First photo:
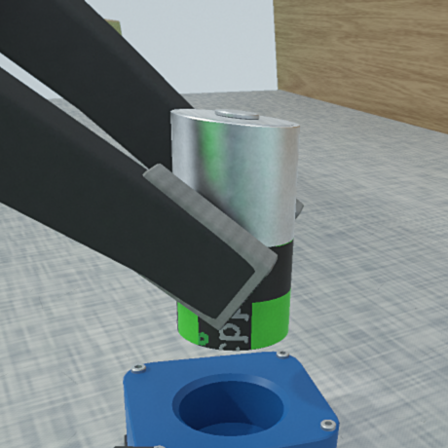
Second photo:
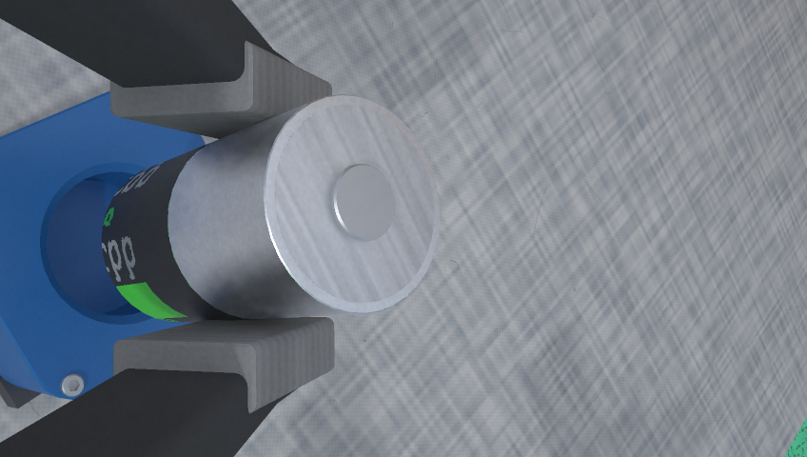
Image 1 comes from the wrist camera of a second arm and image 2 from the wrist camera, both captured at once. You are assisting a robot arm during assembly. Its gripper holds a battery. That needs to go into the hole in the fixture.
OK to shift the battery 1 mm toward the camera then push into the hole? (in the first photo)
No. That move goes the wrong way. Tilt the battery's rear end 3° toward the camera, pivoting on its tip. Shift the battery 1 mm away from the camera. Then guide it straight in.
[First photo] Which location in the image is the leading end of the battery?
(234,328)
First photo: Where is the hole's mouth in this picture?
(232,402)
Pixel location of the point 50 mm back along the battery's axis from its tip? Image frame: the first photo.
(236,160)
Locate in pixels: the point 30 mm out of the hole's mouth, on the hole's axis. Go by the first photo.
(234,320)
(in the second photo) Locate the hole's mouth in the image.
(124,243)
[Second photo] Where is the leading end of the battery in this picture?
(180,242)
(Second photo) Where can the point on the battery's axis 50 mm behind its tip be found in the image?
(318,212)
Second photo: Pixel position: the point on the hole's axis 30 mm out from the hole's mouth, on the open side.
(184,235)
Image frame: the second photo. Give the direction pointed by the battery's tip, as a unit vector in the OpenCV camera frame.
[-0.65, 0.10, 0.76]
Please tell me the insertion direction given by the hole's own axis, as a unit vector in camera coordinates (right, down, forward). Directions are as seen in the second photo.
[-0.66, 0.06, 0.75]
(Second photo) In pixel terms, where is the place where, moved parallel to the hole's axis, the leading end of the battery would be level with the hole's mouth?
(125,248)
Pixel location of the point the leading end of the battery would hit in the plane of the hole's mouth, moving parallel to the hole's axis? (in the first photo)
(232,404)
